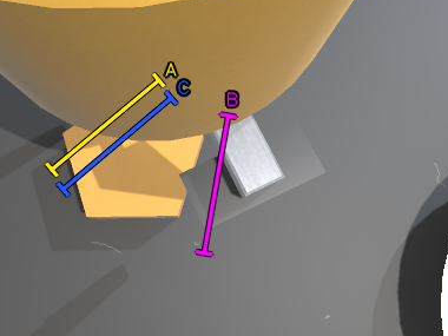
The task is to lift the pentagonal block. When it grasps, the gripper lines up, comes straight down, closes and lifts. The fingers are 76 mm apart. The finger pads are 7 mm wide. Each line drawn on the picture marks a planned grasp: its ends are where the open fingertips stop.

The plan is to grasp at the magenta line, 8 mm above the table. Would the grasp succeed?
No
